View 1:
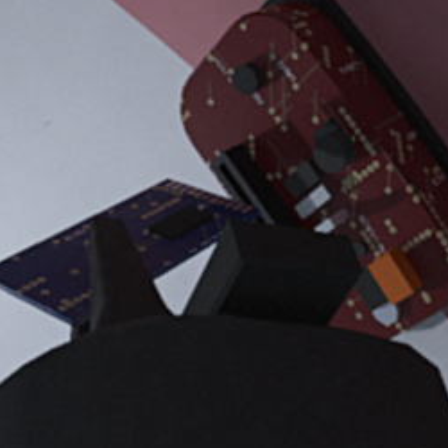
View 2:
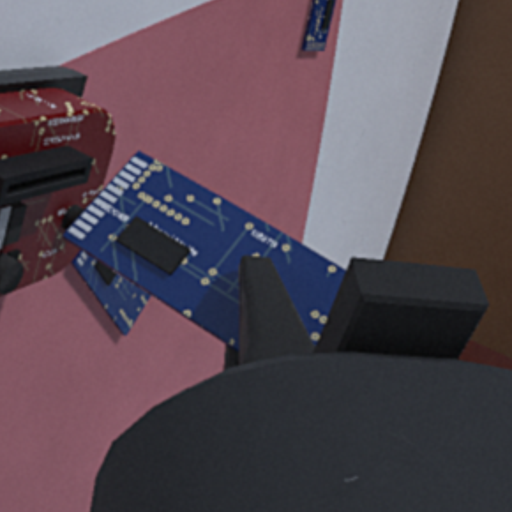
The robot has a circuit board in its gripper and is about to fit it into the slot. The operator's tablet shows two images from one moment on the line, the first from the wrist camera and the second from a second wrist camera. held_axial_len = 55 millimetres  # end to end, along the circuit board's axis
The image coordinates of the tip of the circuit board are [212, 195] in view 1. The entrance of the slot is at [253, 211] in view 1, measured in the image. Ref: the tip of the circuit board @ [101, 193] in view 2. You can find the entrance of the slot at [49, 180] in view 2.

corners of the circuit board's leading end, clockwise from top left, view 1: [168, 177], [260, 208], [260, 215], [168, 184]
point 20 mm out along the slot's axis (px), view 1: [197, 244]
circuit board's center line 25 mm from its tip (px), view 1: [137, 237]
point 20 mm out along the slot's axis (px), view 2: [129, 224]
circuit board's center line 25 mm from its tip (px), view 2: [202, 254]
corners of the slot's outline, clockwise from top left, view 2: [9, 186], [86, 167], [84, 176], [7, 195]
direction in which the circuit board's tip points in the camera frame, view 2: [-0.74, -0.51, 0.43]
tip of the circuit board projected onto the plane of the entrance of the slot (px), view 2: [70, 176]
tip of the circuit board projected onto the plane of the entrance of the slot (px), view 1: [235, 183]

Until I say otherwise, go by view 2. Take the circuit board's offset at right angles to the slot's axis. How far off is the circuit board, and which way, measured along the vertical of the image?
3 mm toward the top

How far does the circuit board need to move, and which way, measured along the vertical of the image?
3 mm toward the bottom

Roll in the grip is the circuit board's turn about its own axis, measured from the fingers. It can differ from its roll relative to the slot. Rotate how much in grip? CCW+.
-23°

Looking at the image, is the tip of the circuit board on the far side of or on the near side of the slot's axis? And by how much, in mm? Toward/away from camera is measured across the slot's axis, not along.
7 mm to the far side

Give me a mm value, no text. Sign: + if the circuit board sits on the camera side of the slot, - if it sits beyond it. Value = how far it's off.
-7

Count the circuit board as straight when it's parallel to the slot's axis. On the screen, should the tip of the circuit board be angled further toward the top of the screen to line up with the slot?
No

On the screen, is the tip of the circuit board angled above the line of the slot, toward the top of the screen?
Yes

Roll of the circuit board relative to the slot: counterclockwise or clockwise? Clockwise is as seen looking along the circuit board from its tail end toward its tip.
counterclockwise

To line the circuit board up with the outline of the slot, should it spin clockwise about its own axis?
yes

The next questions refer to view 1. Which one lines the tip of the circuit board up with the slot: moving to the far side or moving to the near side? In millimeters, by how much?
1 mm to the near side
